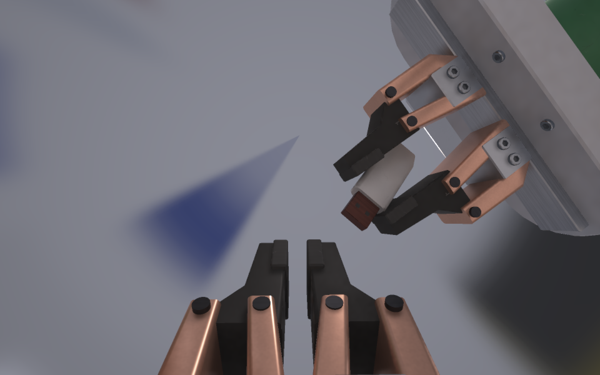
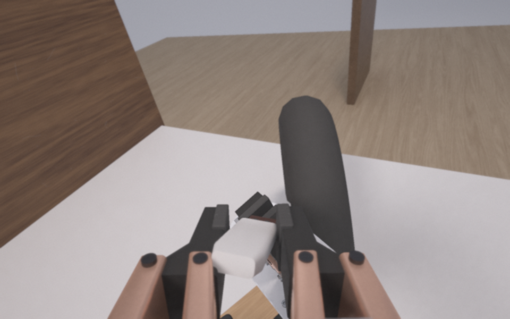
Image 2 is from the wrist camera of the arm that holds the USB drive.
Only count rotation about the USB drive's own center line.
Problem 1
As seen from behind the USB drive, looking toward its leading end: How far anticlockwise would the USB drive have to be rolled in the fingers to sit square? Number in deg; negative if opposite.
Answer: 7
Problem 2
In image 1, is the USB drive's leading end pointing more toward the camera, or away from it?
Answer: toward
